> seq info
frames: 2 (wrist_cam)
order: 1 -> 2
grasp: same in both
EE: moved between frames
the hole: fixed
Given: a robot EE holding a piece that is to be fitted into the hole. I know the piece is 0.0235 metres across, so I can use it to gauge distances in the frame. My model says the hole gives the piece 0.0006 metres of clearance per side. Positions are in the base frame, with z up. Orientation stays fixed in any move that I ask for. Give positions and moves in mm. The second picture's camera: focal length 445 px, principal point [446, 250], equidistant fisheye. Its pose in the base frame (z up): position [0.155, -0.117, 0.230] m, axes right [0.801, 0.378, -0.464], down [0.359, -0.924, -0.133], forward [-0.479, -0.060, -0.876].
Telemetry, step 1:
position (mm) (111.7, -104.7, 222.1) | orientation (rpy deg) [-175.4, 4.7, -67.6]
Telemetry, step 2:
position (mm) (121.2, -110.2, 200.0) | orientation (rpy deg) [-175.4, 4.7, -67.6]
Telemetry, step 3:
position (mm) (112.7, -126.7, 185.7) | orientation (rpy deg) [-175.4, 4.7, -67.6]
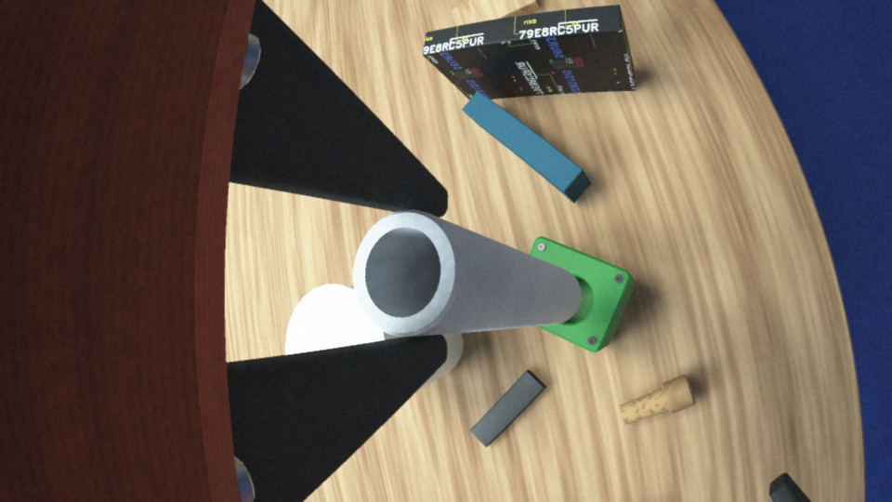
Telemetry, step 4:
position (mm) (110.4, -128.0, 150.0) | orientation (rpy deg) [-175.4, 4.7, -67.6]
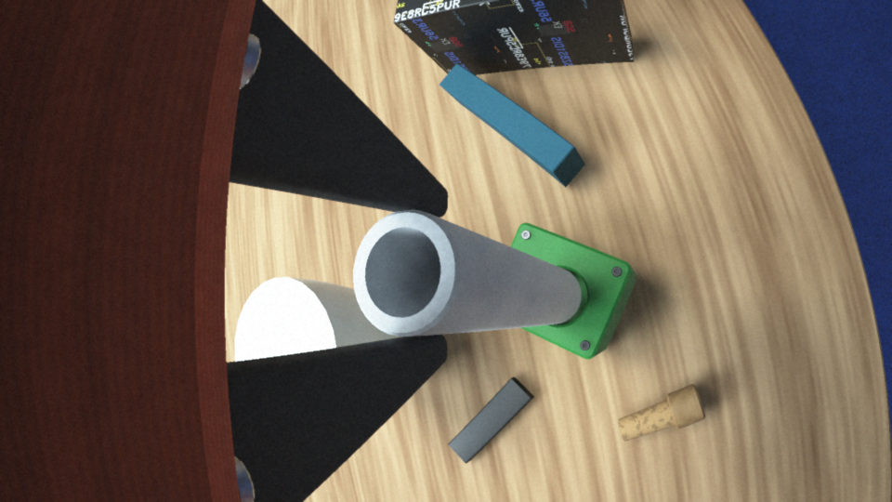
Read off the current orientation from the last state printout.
[-175.4, 4.7, -67.6]

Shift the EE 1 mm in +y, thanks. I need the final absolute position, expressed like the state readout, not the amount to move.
(110.4, -127.0, 150.0)

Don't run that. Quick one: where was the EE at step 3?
(112.7, -126.7, 185.7)

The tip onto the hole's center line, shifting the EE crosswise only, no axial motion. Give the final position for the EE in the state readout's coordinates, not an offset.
(110.9, -127.8, 150.0)
